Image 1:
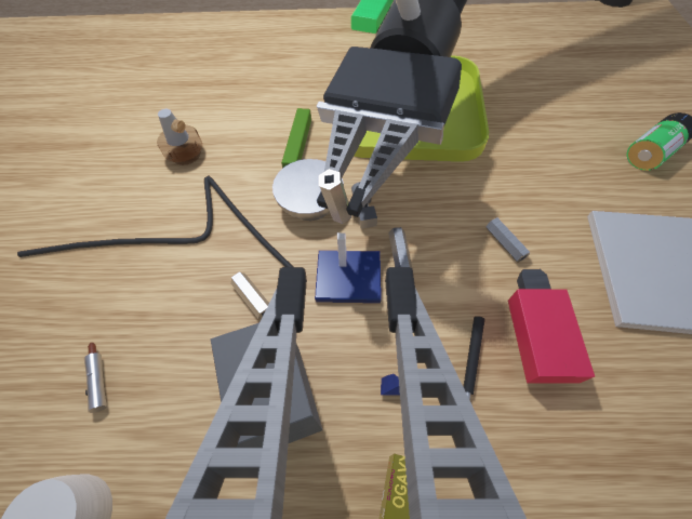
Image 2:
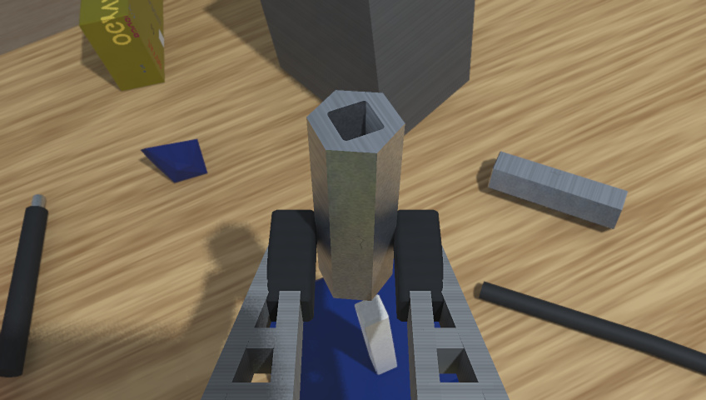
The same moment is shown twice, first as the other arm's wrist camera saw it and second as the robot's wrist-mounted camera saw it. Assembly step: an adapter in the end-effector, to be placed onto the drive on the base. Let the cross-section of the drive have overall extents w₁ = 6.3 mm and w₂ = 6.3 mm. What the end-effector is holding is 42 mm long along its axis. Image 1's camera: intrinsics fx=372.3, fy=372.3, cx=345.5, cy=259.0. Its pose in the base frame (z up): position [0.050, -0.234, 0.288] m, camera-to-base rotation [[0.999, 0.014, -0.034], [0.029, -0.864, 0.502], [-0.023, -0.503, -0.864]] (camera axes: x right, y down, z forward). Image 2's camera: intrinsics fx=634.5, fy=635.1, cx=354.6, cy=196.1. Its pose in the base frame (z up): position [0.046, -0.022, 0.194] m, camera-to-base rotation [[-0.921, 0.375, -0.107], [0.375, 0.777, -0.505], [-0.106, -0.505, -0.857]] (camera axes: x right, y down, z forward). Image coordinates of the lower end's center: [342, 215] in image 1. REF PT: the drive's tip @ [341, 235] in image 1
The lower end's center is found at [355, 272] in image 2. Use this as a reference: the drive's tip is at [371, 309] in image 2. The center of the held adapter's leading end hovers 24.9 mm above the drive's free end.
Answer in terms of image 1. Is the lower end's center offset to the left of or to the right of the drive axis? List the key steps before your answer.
Lower end at [342, 215], drive at [341, 235]
Gap along the axis ≈ 24.9 mm
Pushed straight on, it lands at [343, 234]
Its miss has a component of 2.0 px to the right
Scale that way ≈ 1.31 px/mm
Offset = 2.0 / 1.31 = 1.5 mm
=> right
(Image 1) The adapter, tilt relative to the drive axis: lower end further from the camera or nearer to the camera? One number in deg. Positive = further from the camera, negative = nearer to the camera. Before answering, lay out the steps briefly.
If it were straight, the adapter would be seen about 37° from end-on
It's seen about 33° from end-on
Its rear end leans 37 - 33 = 4° nearer to the camera, so its lower end points further from the camera
=> 4
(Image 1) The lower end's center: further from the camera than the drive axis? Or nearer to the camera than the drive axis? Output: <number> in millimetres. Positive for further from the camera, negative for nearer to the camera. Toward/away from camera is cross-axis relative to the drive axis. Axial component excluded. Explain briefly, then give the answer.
Image 1: lower end at [342, 215], drive at [341, 235]
Image 2: lower end at [355, 272], drive at [371, 309]
Let g be the gap along the axis, d the offset away from image 1's camera, and s the offset to the right in image 1
s ≈ 1.5 mm
In image 1 it looks 14.4 mm out along the axis: 0.56 g + 0.83 d = 14.4
In image 2 it looks 7.9 mm out along the axis: 0.36 g - 0.9 d - 0.24 s = 7.9
Solving: g = 24.7 mm, d = 0.7 mm
=> 0.7
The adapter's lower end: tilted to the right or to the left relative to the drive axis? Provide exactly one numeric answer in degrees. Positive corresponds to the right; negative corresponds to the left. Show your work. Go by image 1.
Lower end at [342, 215]
30 mm back along its center line: [333, 190]
If it were straight, that would be at [340, 186]
The difference has a component of 7.6 px to the left
At about 1.58 px/mm, that's 7.6 / 1.58 = 4.8 mm
Its rear end leans asin(4.8 / 30) = 9° that way, so its lower end points to the right
=> 9
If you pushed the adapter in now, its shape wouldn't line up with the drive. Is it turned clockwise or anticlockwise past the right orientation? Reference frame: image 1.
It's turned anticlockwise past it.
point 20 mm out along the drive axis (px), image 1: [340, 220]
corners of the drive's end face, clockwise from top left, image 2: [356, 304], [376, 295], [385, 315], [365, 324]
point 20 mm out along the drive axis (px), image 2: [362, 275]
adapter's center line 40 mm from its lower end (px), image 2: [355, 130]
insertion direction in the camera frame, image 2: [0.11, 0.50, 0.86]
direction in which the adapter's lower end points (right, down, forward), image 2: [0.00, 0.63, 0.78]
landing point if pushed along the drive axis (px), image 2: [366, 315]
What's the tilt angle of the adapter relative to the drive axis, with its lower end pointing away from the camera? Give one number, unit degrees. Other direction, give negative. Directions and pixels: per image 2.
-7
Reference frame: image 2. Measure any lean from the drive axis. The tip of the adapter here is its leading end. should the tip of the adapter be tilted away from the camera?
yes
